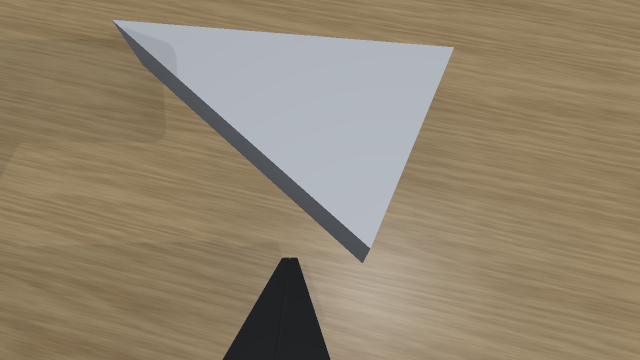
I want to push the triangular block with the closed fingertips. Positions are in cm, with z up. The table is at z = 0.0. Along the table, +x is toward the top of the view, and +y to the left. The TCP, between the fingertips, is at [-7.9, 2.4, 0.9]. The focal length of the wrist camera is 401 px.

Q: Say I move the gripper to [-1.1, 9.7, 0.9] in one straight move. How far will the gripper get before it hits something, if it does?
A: All the way

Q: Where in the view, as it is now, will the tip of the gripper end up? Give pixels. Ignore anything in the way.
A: [95, 75]

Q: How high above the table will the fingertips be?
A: 0.9 cm
